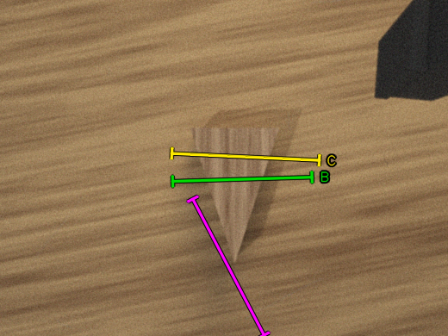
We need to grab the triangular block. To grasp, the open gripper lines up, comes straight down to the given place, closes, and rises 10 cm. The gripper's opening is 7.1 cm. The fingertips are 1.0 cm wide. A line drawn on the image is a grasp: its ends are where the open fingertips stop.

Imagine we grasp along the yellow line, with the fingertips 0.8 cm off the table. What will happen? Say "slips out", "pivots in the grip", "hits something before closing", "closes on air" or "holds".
holds
